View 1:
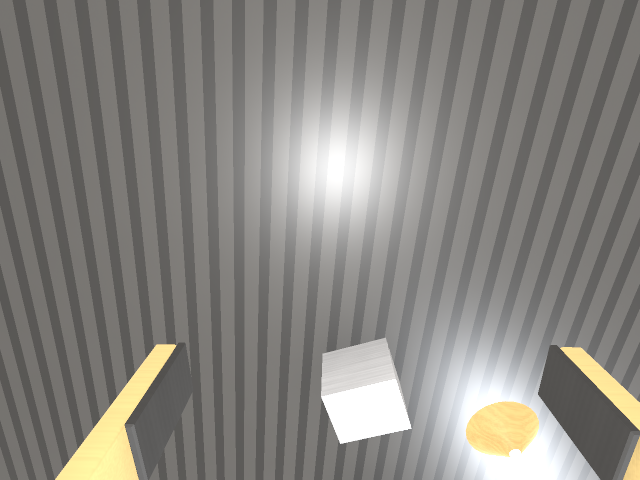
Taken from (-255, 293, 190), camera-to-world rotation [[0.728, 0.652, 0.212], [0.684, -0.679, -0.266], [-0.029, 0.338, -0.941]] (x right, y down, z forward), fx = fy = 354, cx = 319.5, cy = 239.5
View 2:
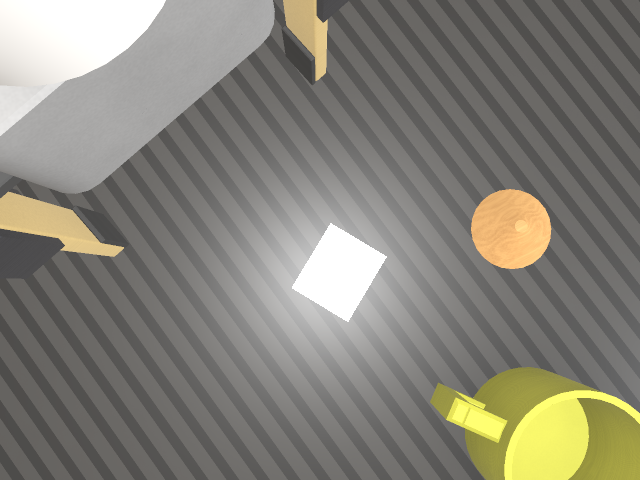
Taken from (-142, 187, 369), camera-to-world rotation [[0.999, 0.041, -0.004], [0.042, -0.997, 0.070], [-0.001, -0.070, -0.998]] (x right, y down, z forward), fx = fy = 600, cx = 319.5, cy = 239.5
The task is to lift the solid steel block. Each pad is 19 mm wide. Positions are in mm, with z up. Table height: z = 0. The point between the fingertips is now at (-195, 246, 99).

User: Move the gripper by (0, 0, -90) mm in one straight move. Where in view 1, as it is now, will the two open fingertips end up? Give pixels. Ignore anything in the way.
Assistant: (250, 257) and (450, 257)

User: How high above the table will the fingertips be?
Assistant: 9 mm

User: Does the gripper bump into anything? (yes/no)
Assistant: no

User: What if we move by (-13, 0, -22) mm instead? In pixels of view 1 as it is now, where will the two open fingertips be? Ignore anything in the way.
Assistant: (183, 304) and (485, 305)

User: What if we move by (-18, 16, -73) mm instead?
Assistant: (234, 225) and (462, 224)

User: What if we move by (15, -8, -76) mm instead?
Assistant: (257, 296) and (465, 297)

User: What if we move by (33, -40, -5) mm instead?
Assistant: (202, 469) and (496, 474)

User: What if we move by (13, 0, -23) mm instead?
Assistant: (240, 346) and (529, 348)

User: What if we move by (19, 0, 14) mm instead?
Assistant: (224, 434) and (608, 439)

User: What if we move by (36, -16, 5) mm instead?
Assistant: (243, 465) and (575, 471)

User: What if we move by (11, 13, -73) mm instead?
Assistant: (276, 268) and (496, 268)
